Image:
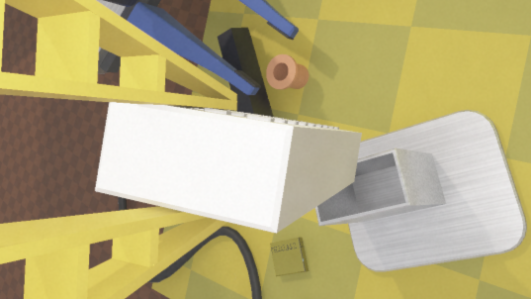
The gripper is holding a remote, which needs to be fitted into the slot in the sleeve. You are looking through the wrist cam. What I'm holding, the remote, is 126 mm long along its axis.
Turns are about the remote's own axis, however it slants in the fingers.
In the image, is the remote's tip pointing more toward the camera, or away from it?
Away
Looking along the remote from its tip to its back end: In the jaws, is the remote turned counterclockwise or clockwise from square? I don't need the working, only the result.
Counterclockwise
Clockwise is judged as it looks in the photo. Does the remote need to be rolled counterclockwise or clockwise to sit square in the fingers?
Counterclockwise
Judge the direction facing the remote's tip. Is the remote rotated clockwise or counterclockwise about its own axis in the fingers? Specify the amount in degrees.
Counterclockwise, 7.3 degrees
